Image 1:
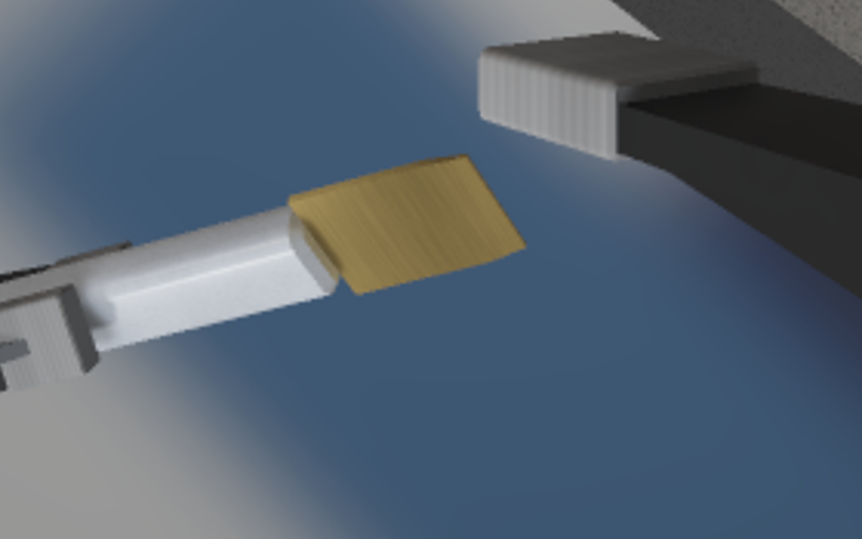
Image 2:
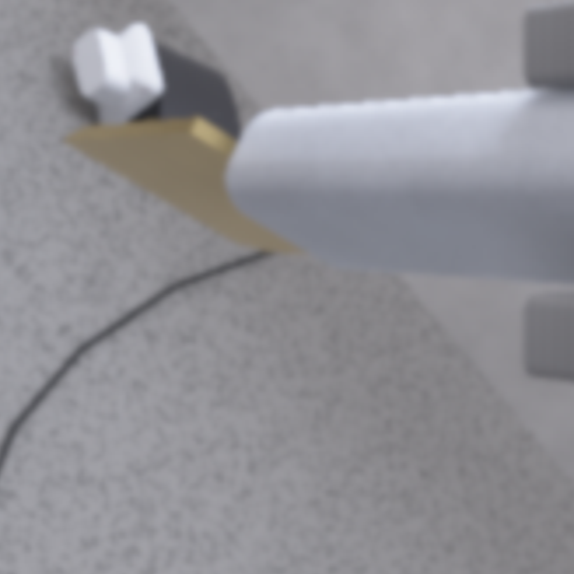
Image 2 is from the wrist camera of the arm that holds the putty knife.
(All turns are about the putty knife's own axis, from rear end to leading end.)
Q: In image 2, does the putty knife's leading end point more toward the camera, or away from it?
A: Away

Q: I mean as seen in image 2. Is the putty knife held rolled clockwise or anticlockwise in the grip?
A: Clockwise
